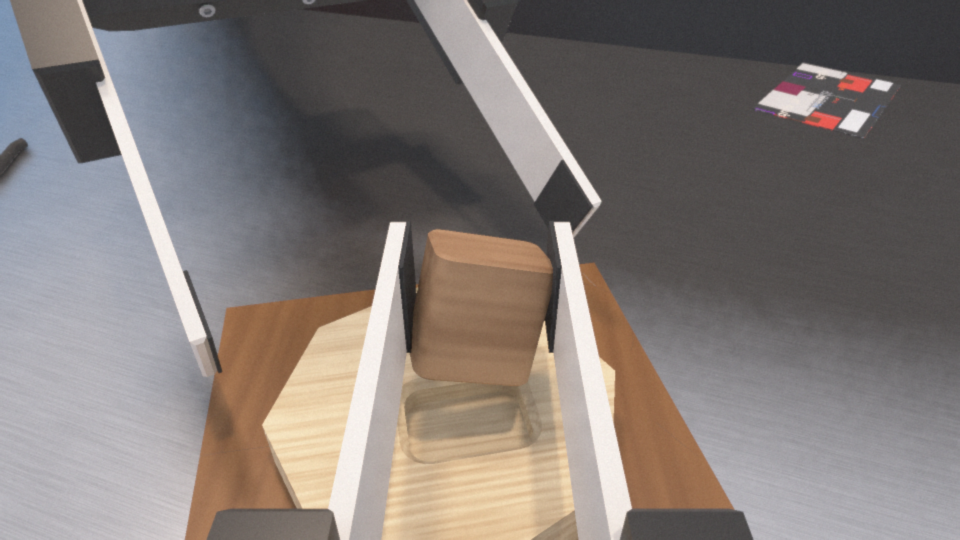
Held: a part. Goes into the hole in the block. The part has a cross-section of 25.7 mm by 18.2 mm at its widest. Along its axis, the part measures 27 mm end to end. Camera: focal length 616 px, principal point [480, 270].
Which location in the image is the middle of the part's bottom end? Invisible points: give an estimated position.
[466, 362]

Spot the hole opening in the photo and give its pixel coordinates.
[467, 411]

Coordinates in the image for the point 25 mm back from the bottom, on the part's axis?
[489, 258]

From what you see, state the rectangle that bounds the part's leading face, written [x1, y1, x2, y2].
[408, 340, 527, 387]

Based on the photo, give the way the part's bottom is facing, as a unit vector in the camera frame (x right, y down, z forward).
[-0.21, 0.92, 0.33]

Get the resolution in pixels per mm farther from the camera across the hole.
3.5

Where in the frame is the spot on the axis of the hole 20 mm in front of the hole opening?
[466, 349]

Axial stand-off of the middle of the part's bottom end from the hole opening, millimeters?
12 mm

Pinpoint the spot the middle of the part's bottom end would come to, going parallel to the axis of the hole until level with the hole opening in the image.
[466, 397]

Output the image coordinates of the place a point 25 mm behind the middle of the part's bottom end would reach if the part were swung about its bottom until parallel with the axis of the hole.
[465, 275]

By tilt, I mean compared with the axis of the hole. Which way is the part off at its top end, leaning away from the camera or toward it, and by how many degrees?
Away from the camera, 18°

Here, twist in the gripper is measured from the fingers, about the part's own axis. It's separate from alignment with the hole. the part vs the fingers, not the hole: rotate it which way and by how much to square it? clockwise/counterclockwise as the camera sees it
clockwise, 12°

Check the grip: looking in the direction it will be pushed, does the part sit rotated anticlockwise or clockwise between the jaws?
It sits rotated anticlockwise between the jaws.

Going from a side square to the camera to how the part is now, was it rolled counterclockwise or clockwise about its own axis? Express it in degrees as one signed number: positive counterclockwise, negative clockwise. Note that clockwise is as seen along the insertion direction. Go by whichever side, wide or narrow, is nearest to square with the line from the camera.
17

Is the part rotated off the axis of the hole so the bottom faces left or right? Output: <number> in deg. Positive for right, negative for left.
-12

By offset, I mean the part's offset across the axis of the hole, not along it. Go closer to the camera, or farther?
Closer.

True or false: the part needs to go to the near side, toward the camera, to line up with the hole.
True

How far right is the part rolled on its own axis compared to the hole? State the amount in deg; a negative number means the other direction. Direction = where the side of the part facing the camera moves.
-1
